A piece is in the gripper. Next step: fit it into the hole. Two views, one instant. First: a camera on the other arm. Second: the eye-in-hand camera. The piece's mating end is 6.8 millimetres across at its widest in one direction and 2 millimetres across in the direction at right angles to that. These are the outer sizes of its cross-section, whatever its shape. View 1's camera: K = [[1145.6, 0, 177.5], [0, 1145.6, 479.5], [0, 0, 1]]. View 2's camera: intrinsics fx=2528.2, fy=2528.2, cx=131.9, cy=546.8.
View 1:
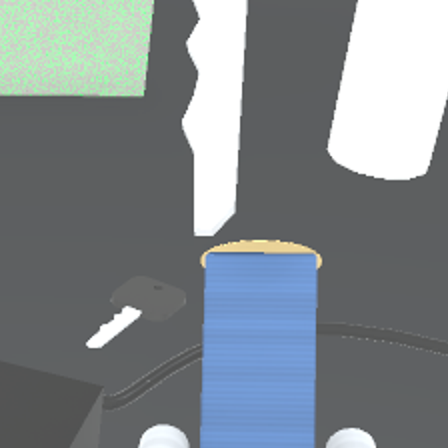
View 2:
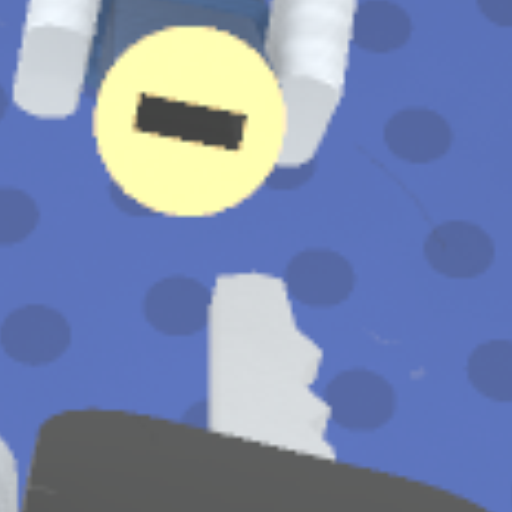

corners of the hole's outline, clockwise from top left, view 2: (140, 92), (247, 114), (239, 151), (132, 130)
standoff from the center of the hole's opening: 7 mm
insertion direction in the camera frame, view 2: [-0.01, -0.34, 0.94]

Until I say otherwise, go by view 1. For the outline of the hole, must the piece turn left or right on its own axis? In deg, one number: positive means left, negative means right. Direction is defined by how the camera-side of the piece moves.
-2

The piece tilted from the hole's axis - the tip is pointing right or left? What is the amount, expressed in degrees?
left, 2°

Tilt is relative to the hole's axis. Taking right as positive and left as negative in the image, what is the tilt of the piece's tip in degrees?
-2°
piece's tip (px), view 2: (263, 290)
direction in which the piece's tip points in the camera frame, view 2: [0.03, -0.39, 0.92]
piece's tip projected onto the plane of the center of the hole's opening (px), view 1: (201, 287)

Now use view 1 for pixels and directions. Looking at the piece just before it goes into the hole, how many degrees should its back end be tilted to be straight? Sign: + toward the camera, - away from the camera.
+4°
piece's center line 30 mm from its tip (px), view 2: (272, 450)
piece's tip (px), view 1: (203, 232)
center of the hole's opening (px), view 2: (189, 122)
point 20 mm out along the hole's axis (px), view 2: (200, 181)
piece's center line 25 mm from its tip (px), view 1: (216, 36)

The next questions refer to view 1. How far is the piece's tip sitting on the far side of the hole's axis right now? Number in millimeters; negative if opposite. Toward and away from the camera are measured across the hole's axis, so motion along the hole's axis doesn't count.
+9

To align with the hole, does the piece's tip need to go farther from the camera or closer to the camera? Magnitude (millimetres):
closer, 9 mm
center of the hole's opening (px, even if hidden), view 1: (261, 262)
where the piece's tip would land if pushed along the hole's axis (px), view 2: (258, 267)

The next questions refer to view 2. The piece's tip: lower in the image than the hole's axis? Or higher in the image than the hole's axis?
lower

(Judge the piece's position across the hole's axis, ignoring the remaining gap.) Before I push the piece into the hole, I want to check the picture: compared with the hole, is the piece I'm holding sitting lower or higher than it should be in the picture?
lower
